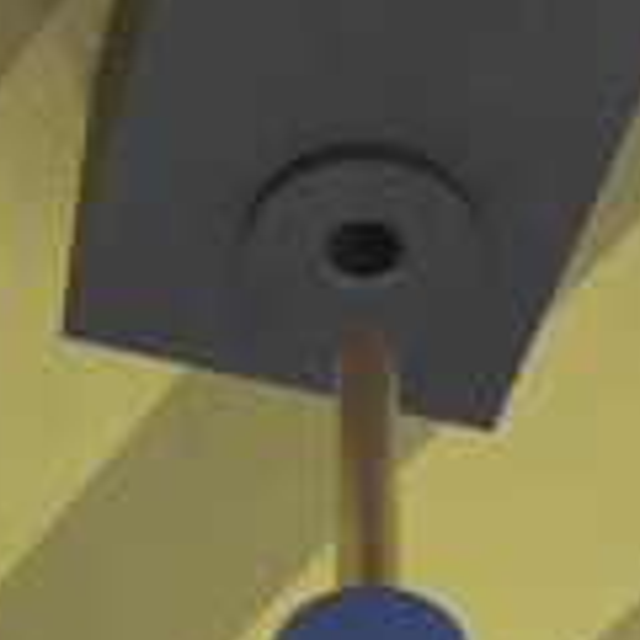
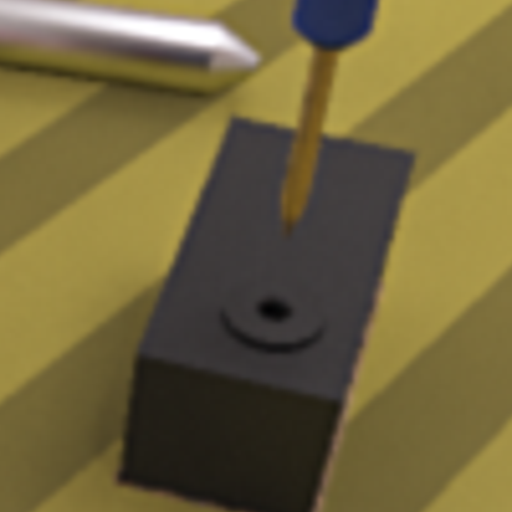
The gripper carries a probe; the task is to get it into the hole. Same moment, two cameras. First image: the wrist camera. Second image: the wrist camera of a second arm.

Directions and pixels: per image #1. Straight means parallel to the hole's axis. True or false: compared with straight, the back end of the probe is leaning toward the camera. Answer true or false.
true
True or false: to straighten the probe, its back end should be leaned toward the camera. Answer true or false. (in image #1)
false
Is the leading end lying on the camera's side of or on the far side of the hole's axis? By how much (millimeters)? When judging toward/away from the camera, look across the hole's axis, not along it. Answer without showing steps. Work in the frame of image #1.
4.0 mm to the camera's side
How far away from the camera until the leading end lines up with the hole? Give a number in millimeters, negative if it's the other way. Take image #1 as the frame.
4.0
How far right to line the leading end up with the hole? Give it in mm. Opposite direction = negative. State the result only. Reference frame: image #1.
-0.1
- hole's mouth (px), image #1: [364, 255]
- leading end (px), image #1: [364, 315]
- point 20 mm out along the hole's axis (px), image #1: [359, 469]
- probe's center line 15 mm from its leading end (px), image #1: [366, 462]
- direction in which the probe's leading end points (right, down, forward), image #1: [-0.02, -0.68, 0.74]
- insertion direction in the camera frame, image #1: [0.00, -0.76, 0.65]
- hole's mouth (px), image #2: [275, 308]
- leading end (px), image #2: [286, 236]
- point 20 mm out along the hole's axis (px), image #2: [299, 198]
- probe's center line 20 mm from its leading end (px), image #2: [313, 110]
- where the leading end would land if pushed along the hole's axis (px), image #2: [274, 290]
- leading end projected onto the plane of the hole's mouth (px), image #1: [367, 208]
